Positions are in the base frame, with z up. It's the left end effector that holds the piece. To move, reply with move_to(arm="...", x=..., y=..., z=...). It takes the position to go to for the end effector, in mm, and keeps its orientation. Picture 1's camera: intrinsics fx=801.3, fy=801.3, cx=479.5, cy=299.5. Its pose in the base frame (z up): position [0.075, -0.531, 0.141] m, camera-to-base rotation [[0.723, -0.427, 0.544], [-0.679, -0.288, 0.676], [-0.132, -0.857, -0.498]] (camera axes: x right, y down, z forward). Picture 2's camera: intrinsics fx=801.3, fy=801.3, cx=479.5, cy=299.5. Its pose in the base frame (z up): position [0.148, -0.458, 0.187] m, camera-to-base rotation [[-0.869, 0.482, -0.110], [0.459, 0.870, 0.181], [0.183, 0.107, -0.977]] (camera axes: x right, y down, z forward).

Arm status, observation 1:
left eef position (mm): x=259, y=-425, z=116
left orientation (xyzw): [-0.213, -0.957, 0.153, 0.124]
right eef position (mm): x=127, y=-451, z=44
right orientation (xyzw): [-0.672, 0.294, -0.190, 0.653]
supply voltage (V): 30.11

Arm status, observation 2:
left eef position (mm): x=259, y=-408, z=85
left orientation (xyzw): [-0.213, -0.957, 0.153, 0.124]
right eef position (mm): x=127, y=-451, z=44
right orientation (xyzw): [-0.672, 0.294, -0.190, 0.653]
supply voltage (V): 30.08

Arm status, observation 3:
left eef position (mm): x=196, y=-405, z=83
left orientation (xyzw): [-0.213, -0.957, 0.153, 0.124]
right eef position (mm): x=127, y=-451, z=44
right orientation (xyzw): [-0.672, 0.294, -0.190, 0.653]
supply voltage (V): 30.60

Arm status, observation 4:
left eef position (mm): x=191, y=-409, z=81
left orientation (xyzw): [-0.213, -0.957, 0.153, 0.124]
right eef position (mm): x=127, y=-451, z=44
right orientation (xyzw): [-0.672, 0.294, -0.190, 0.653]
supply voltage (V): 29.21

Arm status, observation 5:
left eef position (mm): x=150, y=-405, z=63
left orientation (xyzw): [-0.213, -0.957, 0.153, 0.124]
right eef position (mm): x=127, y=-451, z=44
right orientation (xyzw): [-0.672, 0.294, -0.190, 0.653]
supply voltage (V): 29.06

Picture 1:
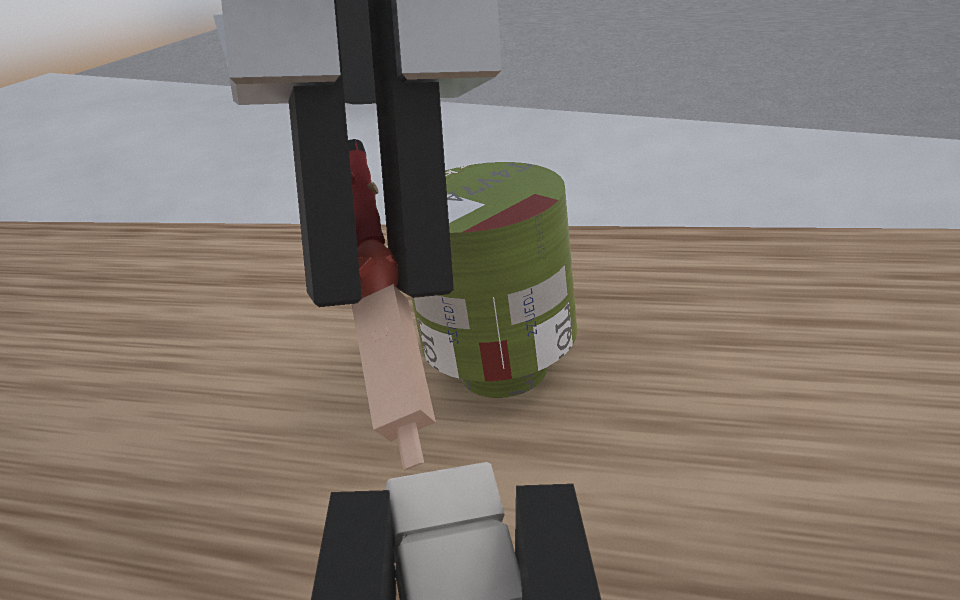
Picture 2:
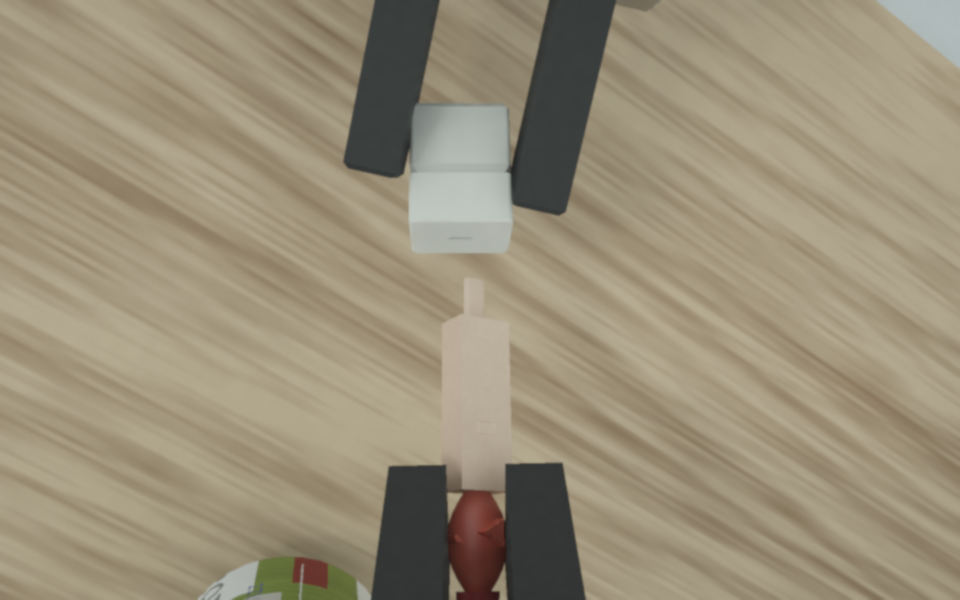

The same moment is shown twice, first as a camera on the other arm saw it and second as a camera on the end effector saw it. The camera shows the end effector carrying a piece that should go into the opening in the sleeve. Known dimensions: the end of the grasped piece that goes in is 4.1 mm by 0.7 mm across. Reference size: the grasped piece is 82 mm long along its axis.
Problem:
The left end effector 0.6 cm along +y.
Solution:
move_to(arm="left", x=150, y=-399, z=63)
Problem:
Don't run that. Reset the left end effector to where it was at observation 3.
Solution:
move_to(arm="left", x=196, y=-405, z=83)
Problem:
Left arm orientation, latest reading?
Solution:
[-0.213, -0.957, 0.153, 0.124]
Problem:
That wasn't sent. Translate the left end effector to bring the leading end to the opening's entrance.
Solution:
move_to(arm="left", x=149, y=-413, z=64)
